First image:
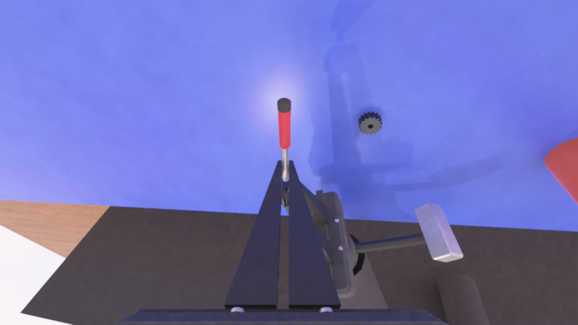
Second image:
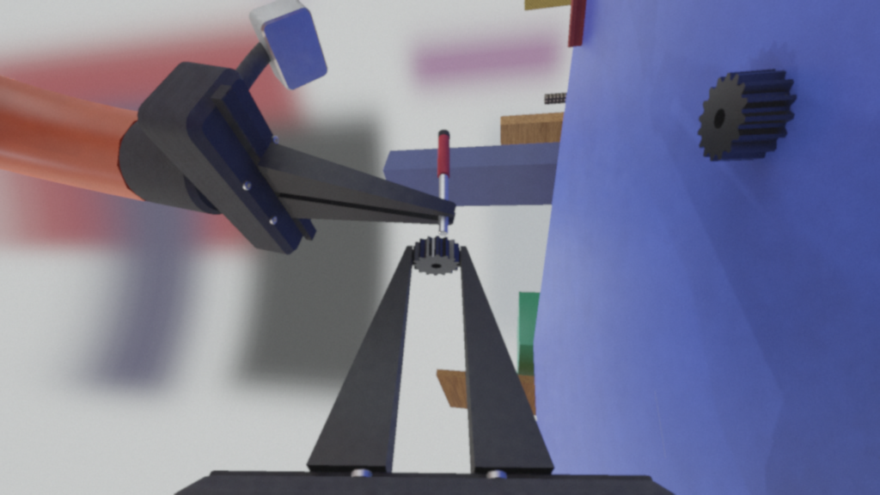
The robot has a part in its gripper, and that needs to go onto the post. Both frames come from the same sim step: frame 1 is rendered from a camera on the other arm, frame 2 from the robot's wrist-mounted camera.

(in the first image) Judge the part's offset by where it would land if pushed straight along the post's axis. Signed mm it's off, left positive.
-2.3 mm

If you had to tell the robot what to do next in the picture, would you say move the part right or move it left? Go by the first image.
I'd say move it left.

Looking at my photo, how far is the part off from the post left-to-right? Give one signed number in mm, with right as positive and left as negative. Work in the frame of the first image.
+2.3 mm

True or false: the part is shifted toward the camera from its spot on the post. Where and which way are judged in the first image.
True
